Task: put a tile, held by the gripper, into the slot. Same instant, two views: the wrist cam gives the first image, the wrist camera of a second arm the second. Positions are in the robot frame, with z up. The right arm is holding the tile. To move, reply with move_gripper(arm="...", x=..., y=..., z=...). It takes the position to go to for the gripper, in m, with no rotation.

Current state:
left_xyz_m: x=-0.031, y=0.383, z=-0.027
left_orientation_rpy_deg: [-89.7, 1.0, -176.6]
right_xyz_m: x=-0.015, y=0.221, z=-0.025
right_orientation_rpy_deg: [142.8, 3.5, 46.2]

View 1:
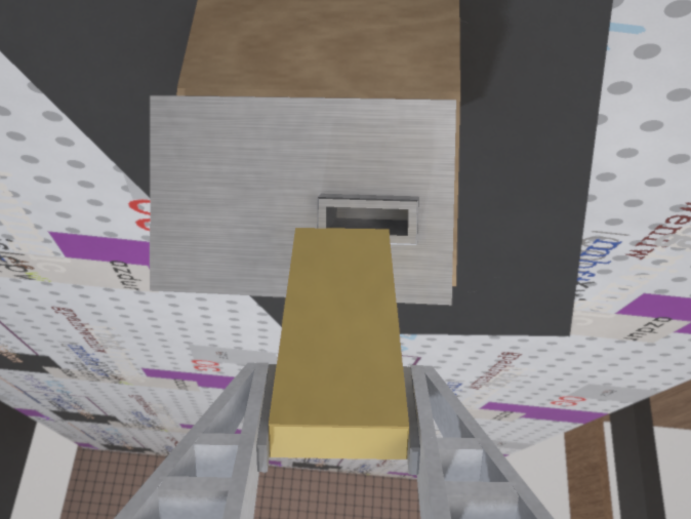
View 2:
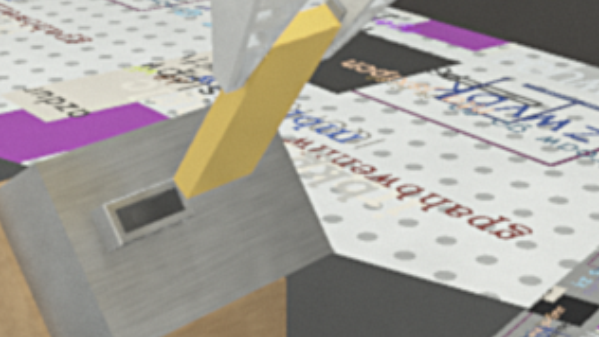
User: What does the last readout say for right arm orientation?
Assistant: [142.8, 3.5, 46.2]
